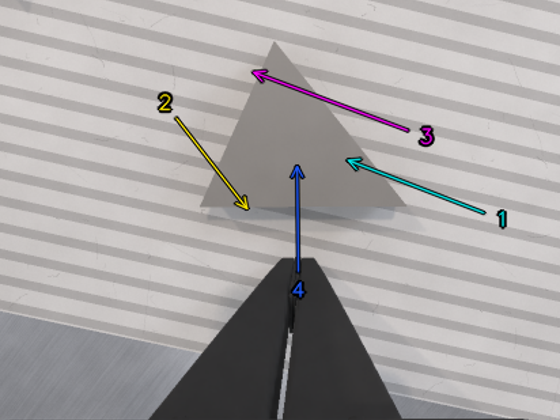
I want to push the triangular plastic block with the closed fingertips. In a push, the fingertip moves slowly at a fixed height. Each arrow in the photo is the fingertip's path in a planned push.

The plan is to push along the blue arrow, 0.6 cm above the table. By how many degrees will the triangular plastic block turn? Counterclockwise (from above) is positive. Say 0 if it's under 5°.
0
